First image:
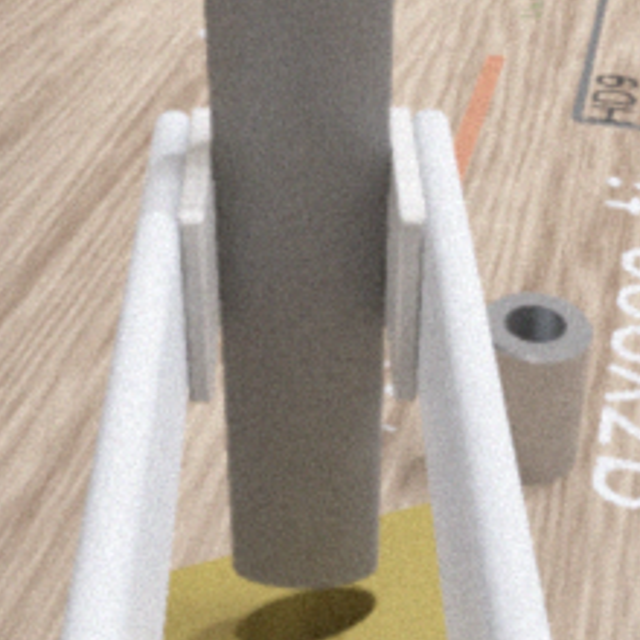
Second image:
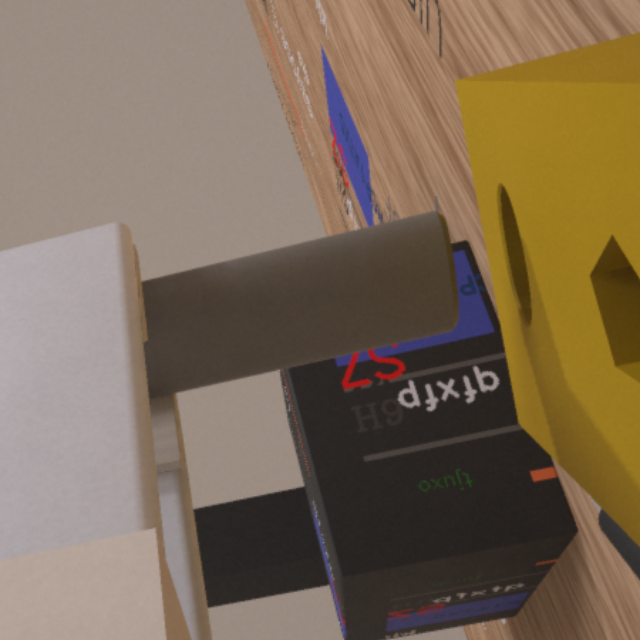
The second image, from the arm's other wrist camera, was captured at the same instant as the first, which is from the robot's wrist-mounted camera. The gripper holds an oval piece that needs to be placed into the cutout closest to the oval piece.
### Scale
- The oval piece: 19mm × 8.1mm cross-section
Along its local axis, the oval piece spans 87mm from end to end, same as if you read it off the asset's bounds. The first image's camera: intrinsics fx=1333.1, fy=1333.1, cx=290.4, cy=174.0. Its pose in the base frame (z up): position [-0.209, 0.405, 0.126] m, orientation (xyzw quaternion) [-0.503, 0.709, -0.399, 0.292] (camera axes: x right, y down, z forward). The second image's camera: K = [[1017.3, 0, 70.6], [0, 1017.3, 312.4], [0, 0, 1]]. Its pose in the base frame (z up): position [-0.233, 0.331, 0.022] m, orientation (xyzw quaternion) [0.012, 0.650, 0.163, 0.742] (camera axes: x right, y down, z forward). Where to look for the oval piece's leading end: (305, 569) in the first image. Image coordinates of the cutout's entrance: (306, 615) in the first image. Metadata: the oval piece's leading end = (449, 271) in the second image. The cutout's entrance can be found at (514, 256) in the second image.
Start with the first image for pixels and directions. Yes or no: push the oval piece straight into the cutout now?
No. Twist the oval piece 19° counterclockwise, as seen from its tail end. Then slide it straight in.
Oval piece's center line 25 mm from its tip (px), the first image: (303, 423)
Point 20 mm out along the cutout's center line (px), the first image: (305, 505)
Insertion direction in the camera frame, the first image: [0.01, 0.86, 0.51]
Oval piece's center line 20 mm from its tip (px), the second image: (303, 305)
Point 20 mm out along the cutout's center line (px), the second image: (364, 291)
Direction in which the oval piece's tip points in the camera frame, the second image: [0.96, -0.23, -0.15]
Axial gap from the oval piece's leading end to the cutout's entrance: 8.5 mm
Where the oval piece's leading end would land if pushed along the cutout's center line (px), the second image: (513, 256)
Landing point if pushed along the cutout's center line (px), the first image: (305, 614)
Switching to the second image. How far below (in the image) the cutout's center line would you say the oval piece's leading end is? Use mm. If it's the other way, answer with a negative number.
0.0
